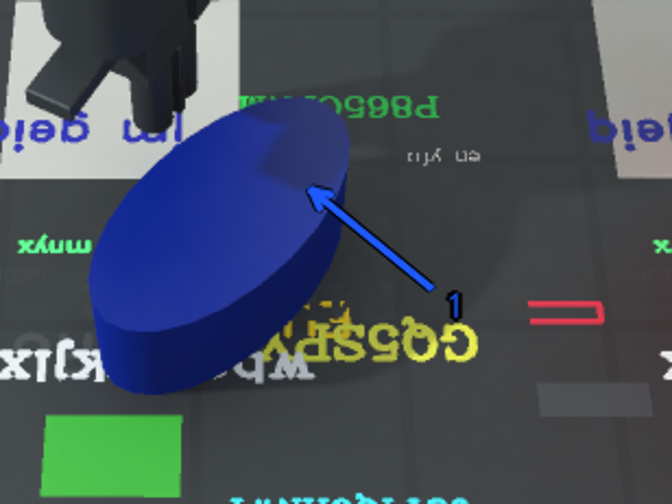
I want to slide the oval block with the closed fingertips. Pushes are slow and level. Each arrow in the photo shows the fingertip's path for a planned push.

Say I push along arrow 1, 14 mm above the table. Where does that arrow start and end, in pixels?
From (430, 287) to (311, 190)

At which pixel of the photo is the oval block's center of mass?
(223, 244)

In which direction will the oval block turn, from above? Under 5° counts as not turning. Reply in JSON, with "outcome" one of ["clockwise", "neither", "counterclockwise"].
{"outcome": "counterclockwise"}
